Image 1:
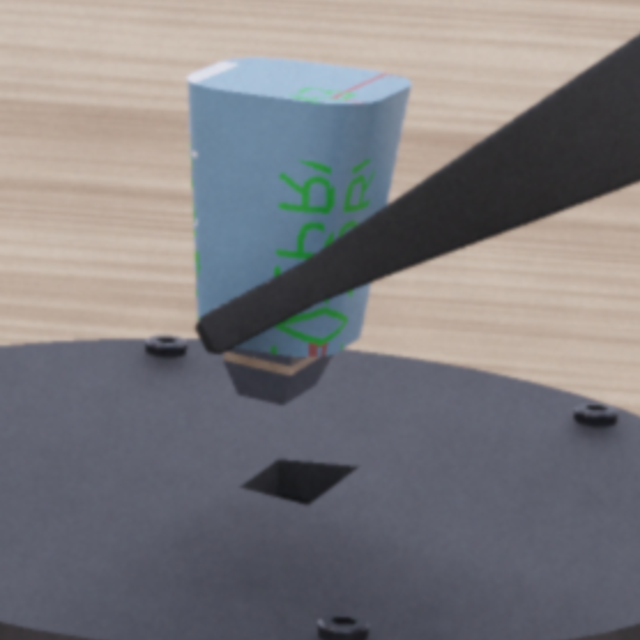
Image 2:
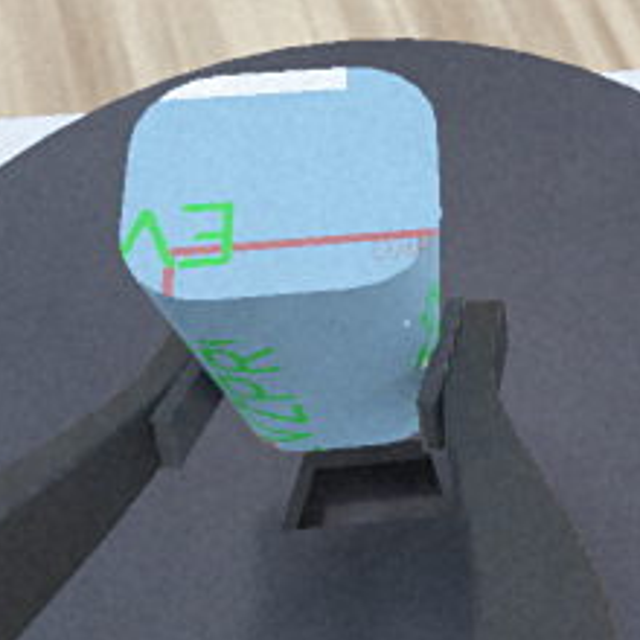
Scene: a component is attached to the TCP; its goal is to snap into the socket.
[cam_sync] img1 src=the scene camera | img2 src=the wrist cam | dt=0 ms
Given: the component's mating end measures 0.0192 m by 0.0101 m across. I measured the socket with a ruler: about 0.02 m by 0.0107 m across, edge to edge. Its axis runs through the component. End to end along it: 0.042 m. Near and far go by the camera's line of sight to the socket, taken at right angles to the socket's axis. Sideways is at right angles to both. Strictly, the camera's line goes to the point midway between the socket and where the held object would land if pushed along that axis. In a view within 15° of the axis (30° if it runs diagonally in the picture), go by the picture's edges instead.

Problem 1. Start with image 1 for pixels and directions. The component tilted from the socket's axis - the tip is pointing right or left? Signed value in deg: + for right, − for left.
-1
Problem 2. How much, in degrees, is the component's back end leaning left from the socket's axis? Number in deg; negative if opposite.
-1
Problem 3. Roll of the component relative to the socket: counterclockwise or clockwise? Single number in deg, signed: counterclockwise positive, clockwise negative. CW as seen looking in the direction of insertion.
1
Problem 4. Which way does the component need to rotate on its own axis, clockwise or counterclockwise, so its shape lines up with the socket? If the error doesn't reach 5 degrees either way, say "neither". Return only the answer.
neither
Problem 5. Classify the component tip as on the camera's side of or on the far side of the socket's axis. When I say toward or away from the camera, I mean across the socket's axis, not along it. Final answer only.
far side
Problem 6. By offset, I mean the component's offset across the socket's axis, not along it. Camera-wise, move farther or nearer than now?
Nearer
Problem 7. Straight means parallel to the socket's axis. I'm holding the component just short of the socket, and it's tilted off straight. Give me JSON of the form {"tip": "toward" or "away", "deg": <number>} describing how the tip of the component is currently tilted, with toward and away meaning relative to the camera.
{"tip": "toward", "deg": 2}
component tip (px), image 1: (275, 391)
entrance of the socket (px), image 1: (296, 479)
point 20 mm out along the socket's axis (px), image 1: (305, 334)
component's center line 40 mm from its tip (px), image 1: (298, 94)
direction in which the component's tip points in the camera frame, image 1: [-0.06, 0.97, 0.25]
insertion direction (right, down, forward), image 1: [-0.04, 0.96, 0.28]
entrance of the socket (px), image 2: (365, 482)
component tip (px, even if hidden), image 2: (354, 406)
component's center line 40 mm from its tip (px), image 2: (287, 190)
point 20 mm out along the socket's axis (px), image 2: (331, 399)
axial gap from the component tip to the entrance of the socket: 11.4 mm
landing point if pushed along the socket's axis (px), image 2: (372, 452)
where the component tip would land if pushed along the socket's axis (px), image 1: (270, 472)
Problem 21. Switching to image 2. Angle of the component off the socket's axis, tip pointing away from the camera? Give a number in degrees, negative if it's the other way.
1
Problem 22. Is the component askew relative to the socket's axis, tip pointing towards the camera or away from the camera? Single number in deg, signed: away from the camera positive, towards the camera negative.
1
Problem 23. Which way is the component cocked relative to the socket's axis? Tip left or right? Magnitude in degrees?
left, 2 degrees
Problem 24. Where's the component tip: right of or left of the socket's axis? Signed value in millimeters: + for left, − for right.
-2.1
